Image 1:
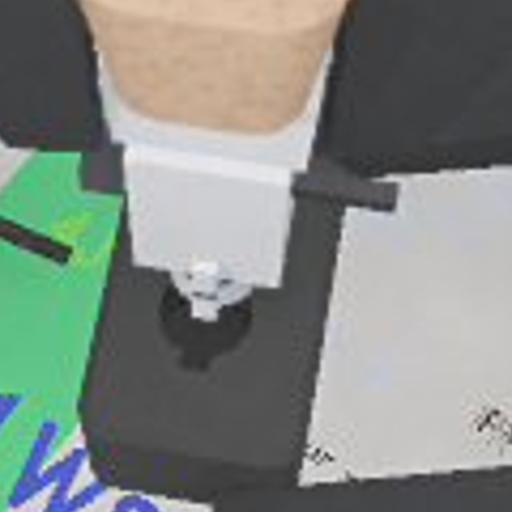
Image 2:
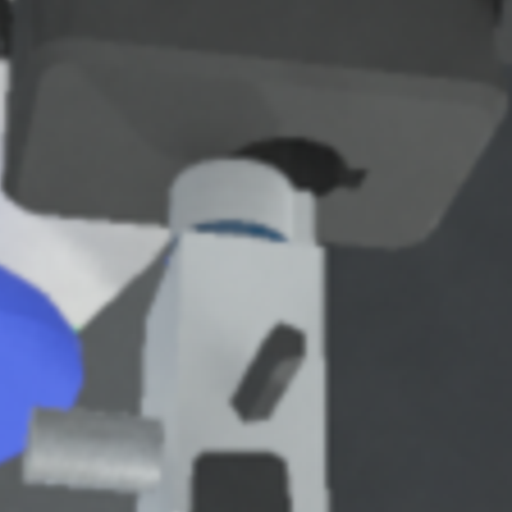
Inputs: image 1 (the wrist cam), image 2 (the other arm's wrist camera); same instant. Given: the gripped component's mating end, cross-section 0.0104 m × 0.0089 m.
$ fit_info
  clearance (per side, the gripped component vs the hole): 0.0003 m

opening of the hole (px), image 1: (205, 313)
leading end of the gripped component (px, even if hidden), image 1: (215, 267)
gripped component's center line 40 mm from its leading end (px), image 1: (215, 43)
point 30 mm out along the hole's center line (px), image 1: (205, 178)
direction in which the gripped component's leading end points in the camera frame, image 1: [0.01, 0.44, 0.90]
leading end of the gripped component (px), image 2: (231, 190)
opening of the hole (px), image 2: (284, 172)
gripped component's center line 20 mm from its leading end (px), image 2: (228, 443)
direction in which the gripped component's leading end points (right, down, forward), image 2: [0.02, -0.85, 0.53]
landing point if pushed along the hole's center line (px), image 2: (231, 164)
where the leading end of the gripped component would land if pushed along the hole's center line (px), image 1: (215, 276)

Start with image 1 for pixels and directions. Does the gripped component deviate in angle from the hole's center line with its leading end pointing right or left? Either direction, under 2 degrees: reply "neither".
neither

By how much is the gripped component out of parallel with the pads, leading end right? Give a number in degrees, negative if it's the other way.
0

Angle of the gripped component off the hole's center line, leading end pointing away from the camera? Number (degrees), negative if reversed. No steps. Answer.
-2

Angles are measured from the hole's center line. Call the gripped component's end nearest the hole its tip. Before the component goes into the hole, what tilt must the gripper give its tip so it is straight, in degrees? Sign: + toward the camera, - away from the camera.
-2°

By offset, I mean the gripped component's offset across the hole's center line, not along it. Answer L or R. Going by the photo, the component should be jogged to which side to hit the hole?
L

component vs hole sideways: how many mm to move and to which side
1 mm, left

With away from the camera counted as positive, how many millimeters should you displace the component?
-4 mm

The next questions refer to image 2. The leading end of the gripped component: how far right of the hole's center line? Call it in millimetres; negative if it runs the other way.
-4
